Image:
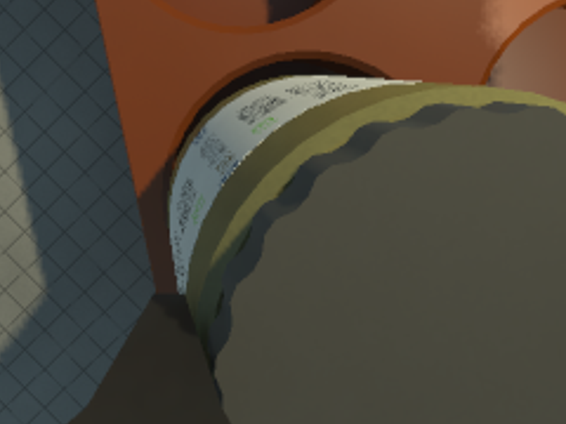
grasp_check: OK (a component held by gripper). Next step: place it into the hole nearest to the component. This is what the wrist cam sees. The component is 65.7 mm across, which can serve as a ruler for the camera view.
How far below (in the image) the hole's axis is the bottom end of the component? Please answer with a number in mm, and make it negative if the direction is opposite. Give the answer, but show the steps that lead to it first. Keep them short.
Leading end at (299, 206), hole at (305, 194)
Gap along the axis ≈ 6.5 mm
Pushed straight in, it lands at (296, 203)
Its miss has a component of 9.1 px down in the image
Scale that way ≈ 3.88 px/mm
Offset = 9.1 / 3.88 = 2.3 mm
Answer: 2.3

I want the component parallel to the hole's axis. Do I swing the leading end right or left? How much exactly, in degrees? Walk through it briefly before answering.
Leading end at (299, 206)
50 mm back along its center line: (337, 242)
If it were straight, that would be at (324, 239)
The difference has a component of 13.3 px right
At about 5.06 px/mm, that's 13.3 / 5.06 = 2.6 mm
Its rear end leans asin(2.6 / 50) = 3° that way, so its leading end points left
Answer: 3 deg right

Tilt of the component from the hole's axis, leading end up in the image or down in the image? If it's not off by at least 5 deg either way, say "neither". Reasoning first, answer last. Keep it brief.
Leading end at (299, 206)
50 mm back along its center line: (337, 242)
If it were straight, that would be at (324, 239)
The difference has a component of 2.6 px down in the image
At about 4.94 px/mm, that's 2.6 / 4.94 = 0.5 mm
Its rear end leans asin(0.5 / 50) = 1° that way, so its leading end points up in the image
Answer: neither
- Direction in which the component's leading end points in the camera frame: [0.02, -0.09, 1.00]
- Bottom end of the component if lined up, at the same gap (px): (307, 197)
